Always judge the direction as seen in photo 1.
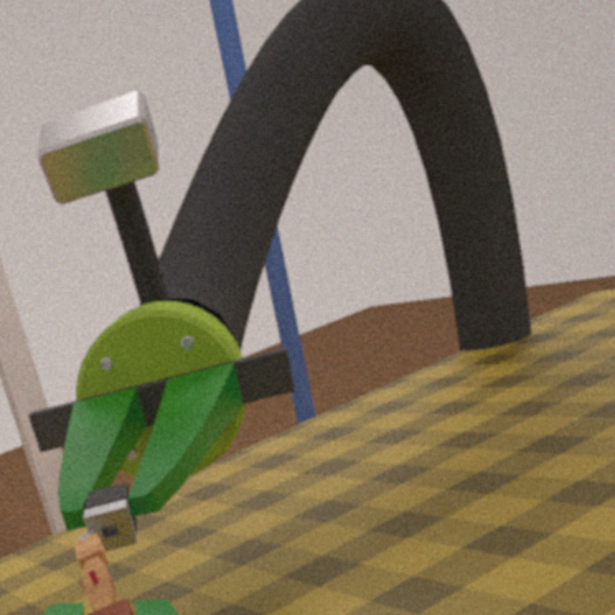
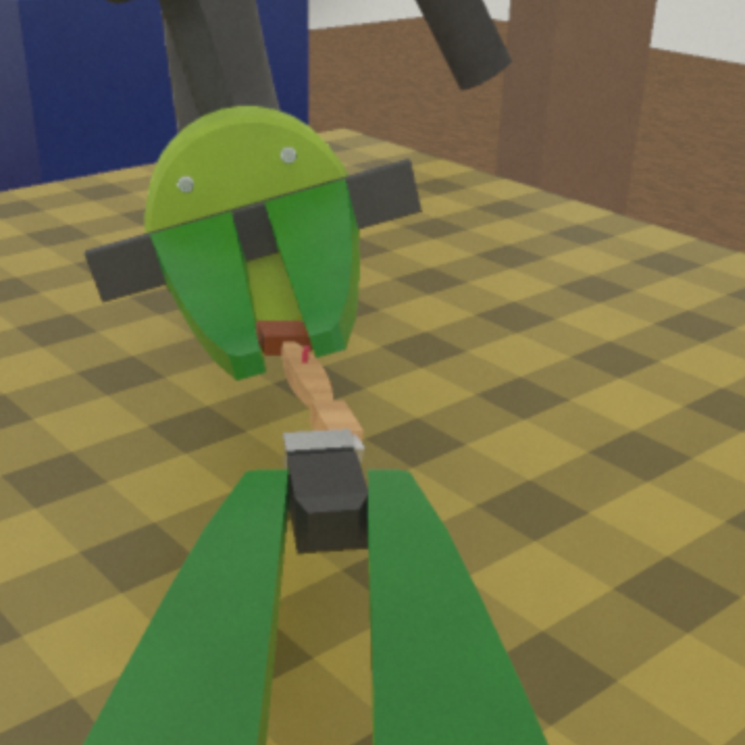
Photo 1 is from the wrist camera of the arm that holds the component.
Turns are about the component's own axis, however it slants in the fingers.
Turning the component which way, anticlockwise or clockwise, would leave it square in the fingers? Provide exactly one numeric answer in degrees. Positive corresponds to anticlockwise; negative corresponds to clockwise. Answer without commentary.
-20.7
